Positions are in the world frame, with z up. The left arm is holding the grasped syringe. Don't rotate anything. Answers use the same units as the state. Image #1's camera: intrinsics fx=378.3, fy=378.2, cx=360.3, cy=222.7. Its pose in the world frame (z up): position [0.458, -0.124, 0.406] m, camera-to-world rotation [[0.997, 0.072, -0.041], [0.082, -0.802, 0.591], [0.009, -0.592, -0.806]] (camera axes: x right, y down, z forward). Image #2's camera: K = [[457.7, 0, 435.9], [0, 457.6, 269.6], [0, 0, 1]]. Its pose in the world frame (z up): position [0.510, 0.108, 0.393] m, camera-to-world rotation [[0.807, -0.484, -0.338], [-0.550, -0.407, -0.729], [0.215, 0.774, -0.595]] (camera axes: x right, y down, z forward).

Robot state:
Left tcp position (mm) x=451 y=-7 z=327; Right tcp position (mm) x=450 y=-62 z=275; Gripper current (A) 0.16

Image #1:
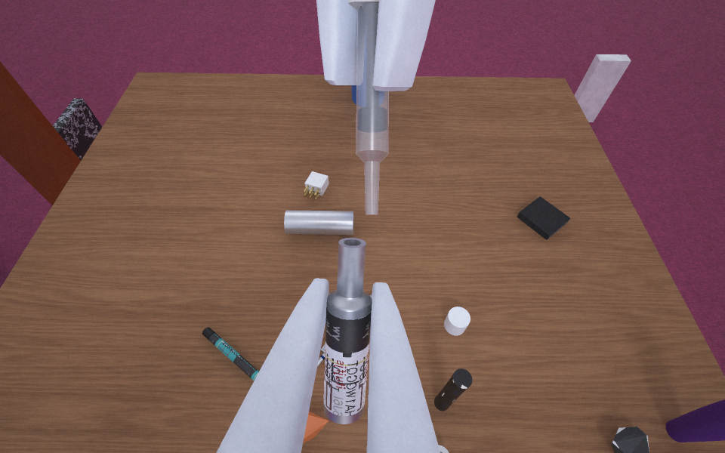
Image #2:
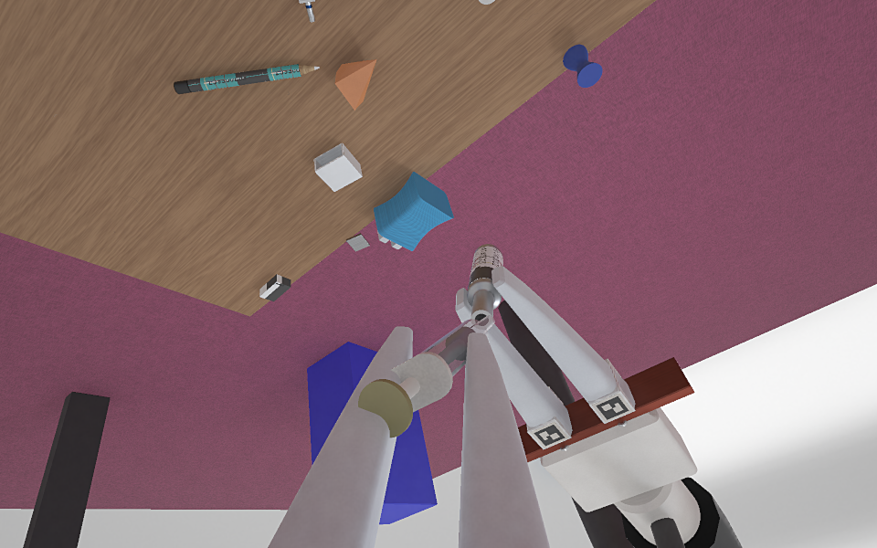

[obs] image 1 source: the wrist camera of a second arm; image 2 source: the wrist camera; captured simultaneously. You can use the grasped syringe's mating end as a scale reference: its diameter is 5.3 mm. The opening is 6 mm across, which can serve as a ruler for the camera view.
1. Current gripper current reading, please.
0.16 A

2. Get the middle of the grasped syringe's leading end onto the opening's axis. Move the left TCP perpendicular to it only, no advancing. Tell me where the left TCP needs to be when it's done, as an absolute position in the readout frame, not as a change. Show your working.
Now at x=451 y=-7 z=327
Move by x=-6 y=-2 z=1
x: 451 - 6 = 445
y: -7 - 2 = -9
z: 327 + 1 = 328
Answer: x=445 y=-9 z=328
